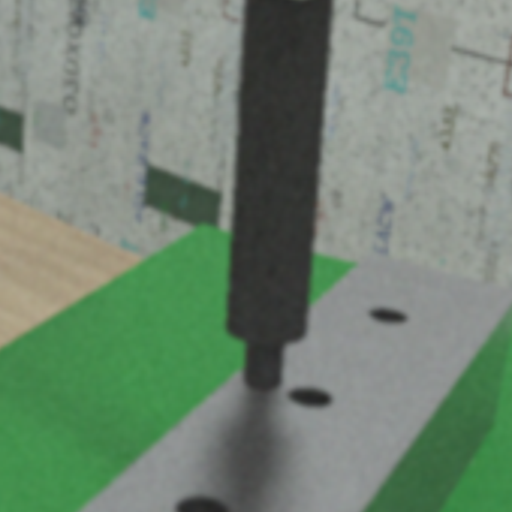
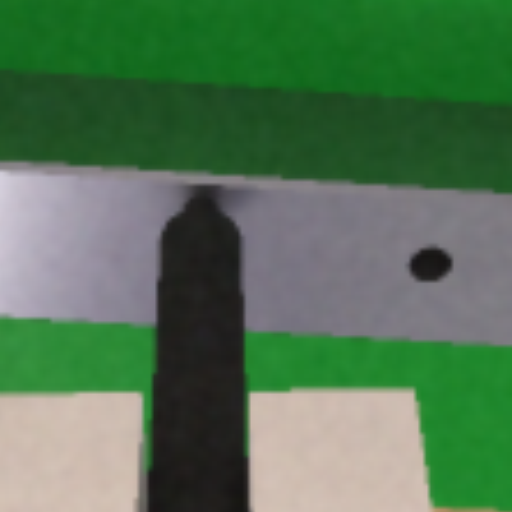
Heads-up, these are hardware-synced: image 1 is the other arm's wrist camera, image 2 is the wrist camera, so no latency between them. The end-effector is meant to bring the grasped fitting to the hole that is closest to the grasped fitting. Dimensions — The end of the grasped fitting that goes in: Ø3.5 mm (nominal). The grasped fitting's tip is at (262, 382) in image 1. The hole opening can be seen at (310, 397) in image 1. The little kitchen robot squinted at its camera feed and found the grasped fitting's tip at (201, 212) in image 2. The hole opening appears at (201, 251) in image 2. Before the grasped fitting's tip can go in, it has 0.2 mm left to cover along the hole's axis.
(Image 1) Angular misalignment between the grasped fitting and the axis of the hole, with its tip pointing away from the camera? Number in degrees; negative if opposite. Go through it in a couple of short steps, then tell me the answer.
If it were straight, the grasped fitting would be seen about 64° from end-on
It's seen about 64° from end-on
Its back end leans 64 - 64 = 0°
Final answer: 0
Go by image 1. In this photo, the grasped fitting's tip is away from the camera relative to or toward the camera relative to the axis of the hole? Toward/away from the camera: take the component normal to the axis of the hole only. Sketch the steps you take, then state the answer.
Image 1: tip at (262, 382), hole at (310, 397)
Image 2: tip at (201, 212), hole at (201, 251)
Let g be the gap along the axis, d the offset away from image 1's camera, and s the offset to the right in image 1
s ≈ -4.3 mm
In image 1 it looks 0.7 mm out along the axis: 0.89 g + 0.45 d + 0.01 s = 0.7
In image 2 it looks 0.0 mm across the axis (right is positive): 0.96 d + 0.27 s = 0.0
Solving: g = 0.2 mm, d = 1.2 mm
Final answer: Away
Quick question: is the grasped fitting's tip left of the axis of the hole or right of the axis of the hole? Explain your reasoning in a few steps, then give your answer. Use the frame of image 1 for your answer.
Tip at (262, 382), hole at (310, 397)
Gap along the axis ≈ 0.2 mm
Pushed straight in, it lands at (262, 384)
Its miss has a component of 49.4 px left
Scale that way ≈ 11.49 px/mm
Offset = 49.4 / 11.49 = 4.3 mm
Final answer: Left
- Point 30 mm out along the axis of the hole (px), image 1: (355, 57)
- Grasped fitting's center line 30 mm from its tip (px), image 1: (286, 42)
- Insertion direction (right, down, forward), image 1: [-0.10, 0.93, 0.35]
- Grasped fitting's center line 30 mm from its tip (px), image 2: (199, 423)
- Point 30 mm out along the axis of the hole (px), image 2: (200, 476)
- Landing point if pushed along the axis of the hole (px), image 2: (201, 210)
